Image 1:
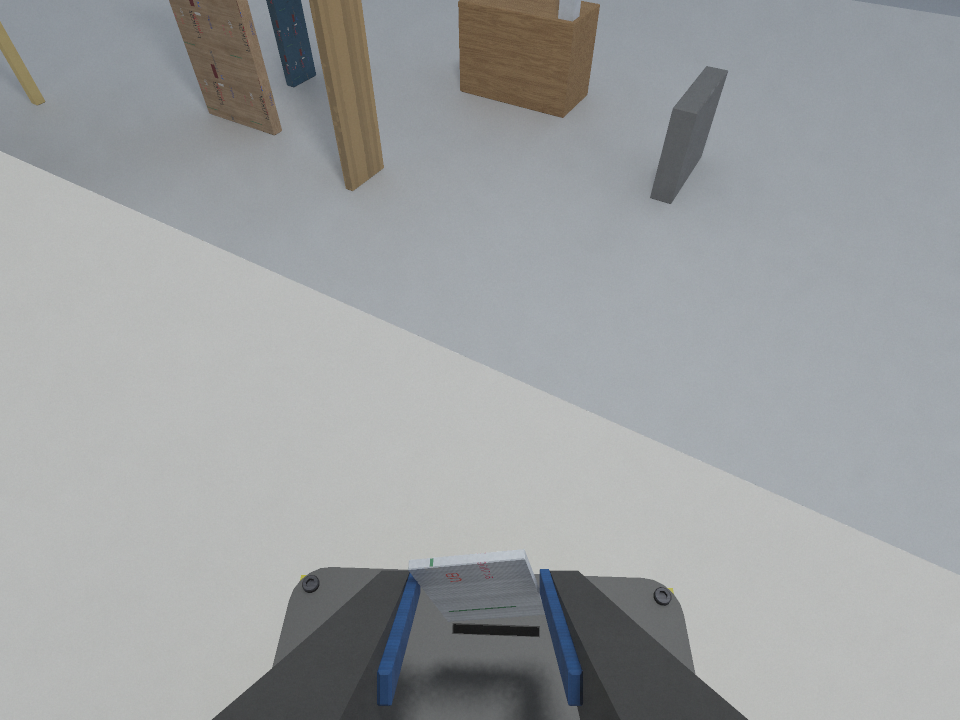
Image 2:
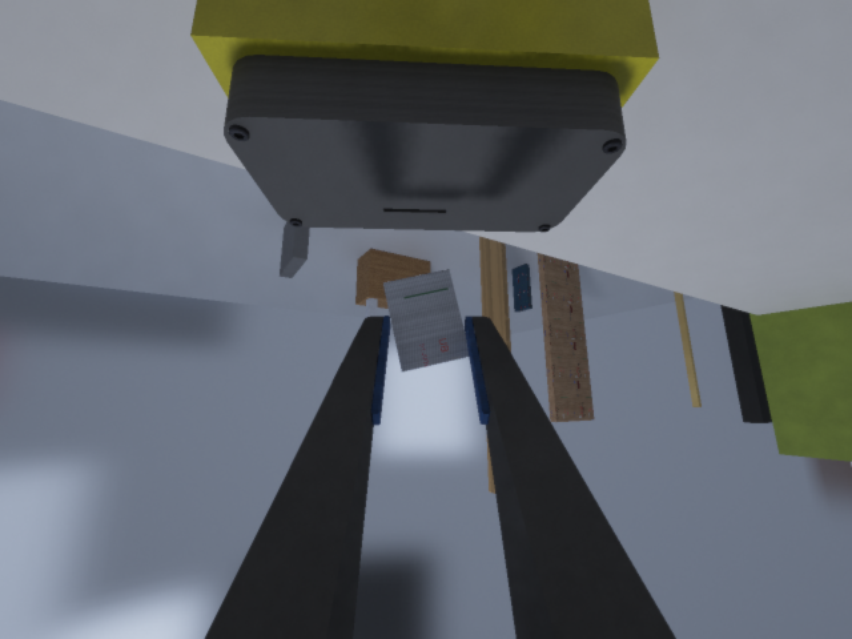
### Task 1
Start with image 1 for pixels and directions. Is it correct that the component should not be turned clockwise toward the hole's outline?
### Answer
No
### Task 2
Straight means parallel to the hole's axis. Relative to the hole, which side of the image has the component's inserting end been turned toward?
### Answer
Right
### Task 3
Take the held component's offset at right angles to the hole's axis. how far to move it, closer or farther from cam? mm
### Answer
farther, 4.7 mm
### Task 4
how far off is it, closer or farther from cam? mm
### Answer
closer, 4.7 mm
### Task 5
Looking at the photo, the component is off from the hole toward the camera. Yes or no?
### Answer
Yes
